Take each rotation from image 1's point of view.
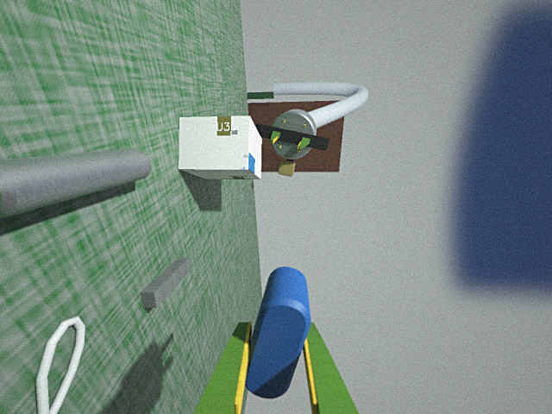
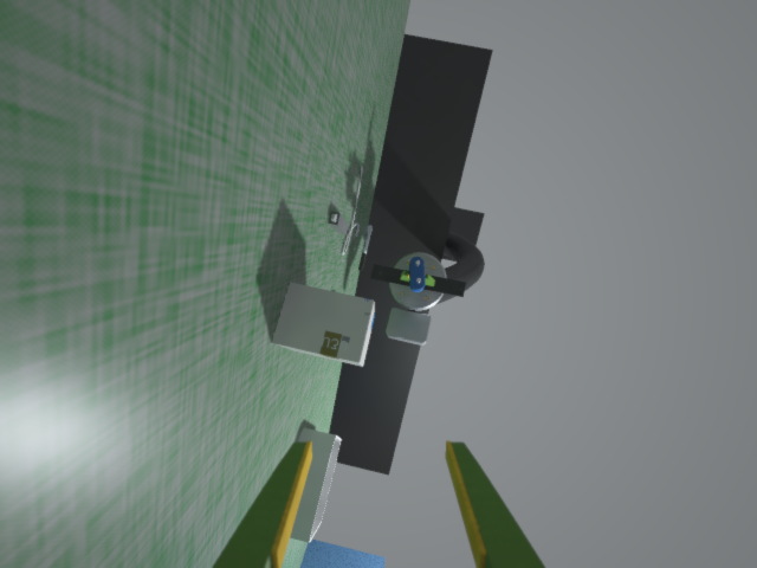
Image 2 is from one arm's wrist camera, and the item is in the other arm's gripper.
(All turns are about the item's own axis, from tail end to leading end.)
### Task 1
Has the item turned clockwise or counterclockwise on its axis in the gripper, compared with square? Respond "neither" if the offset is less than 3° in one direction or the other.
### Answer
Clockwise
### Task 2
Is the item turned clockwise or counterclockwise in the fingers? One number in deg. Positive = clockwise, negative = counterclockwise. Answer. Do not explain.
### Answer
15.3
